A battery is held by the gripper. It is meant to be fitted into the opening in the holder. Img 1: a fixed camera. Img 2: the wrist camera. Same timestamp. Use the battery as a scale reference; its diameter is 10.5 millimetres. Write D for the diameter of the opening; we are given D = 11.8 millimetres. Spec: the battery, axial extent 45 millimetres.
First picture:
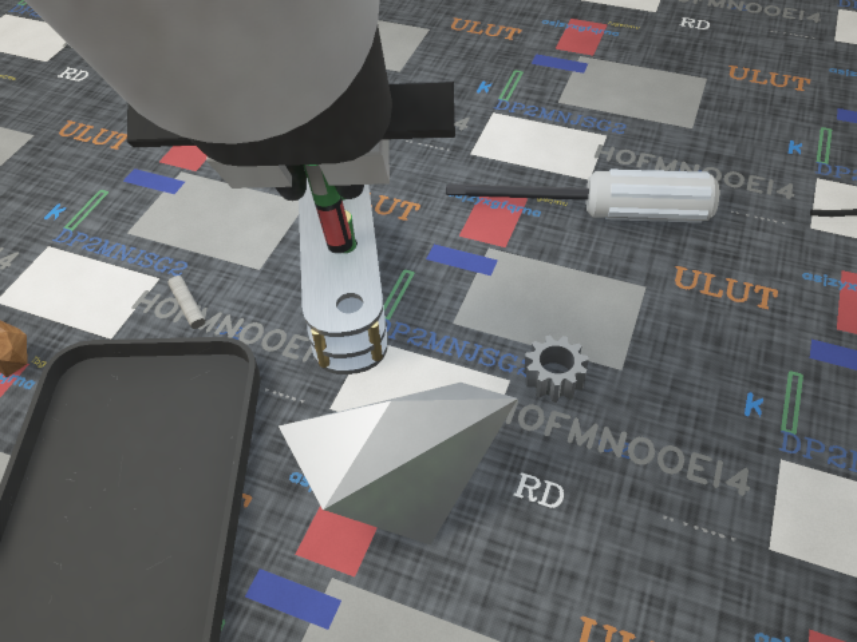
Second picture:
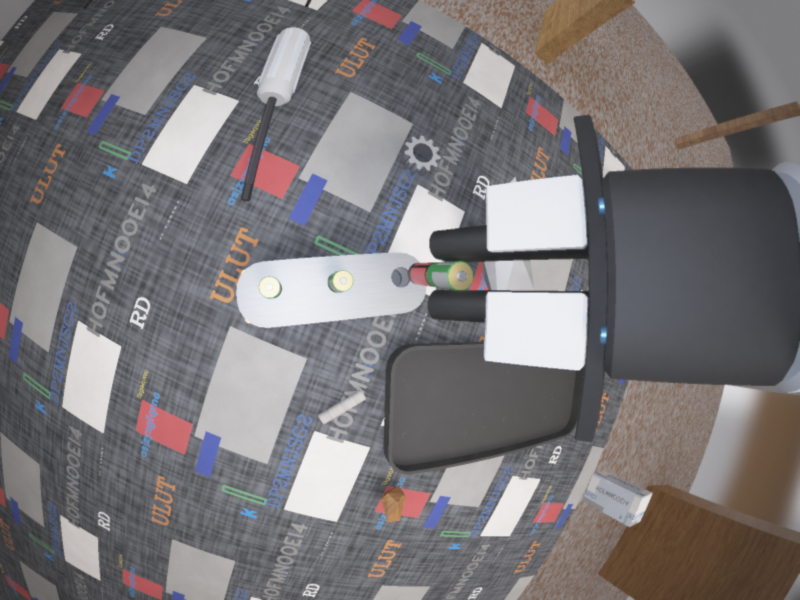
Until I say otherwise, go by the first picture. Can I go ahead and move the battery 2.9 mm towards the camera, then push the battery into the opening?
Not yet. Swing the battery's tail end 4 degrees right and 3 degrees towards the camera, pivoting on its tip. Then make that move, and slide it straight in.
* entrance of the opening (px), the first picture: (349, 303)
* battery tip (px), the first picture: (340, 245)
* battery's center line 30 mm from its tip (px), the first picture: (324, 186)
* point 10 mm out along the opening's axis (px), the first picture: (347, 287)
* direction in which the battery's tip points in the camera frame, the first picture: [0.12, 0.66, 0.74]
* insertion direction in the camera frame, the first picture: [0.03, 0.64, 0.77]
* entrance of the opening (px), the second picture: (401, 277)
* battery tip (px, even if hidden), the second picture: (417, 273)
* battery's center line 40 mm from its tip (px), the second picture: (455, 275)
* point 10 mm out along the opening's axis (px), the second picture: (407, 276)
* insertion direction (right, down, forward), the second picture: [-0.31, 0.00, 0.95]
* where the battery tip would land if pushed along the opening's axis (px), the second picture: (396, 277)
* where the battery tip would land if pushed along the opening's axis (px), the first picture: (349, 298)
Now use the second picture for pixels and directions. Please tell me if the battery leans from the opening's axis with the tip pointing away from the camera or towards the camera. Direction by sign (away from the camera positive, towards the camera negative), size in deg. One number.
3
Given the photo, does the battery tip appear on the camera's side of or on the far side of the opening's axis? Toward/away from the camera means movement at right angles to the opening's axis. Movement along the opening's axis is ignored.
camera's side
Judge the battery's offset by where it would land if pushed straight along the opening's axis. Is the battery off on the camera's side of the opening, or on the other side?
the camera's side
